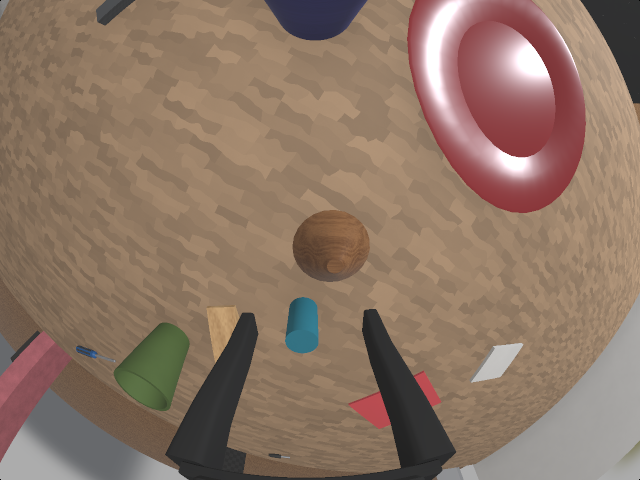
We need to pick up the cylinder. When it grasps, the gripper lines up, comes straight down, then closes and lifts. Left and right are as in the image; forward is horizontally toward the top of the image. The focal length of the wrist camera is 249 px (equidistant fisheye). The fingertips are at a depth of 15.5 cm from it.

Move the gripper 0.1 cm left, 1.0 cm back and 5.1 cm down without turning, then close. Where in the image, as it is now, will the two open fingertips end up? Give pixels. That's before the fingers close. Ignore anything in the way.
(267, 295) and (349, 292)

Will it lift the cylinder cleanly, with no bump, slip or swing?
No.

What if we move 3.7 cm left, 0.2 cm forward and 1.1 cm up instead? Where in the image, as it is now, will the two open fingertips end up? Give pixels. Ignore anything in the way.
(199, 329) and (305, 332)

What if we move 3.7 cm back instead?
(263, 361) and (357, 359)

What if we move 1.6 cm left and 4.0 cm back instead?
(244, 362) and (336, 362)

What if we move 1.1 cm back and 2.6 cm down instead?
(264, 313) and (355, 311)
